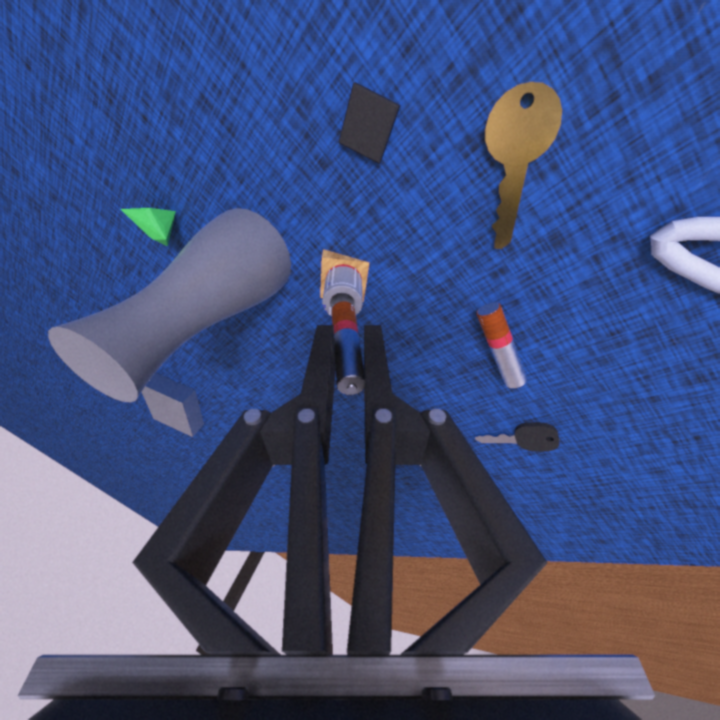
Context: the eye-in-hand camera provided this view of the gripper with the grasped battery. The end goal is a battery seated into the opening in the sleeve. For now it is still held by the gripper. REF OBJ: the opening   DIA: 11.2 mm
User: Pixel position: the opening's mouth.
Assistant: [342, 303]
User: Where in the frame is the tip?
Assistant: [343, 310]
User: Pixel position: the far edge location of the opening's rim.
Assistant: [341, 313]
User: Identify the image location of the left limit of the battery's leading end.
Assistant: [331, 310]
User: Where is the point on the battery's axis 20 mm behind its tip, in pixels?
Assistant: [346, 340]
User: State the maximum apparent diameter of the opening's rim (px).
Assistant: 25 px
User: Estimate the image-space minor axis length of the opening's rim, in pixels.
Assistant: 20 px
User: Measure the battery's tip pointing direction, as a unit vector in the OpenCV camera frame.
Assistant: [-0.10, -0.72, 0.69]
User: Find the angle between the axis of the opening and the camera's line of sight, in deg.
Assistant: 35°
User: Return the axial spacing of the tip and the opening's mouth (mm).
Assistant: 4.4 mm
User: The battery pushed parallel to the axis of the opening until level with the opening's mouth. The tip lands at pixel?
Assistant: [343, 304]
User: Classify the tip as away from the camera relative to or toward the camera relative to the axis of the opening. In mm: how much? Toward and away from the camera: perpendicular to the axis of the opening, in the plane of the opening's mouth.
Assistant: Away, 0.4 mm
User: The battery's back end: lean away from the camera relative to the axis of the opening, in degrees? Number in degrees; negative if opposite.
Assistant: 1
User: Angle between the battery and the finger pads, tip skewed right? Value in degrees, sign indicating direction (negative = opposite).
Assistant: -6
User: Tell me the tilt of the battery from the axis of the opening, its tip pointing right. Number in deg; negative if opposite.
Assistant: -6
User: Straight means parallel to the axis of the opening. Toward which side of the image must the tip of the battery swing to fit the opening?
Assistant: Right
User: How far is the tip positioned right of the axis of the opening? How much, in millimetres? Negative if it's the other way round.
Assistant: 0.5
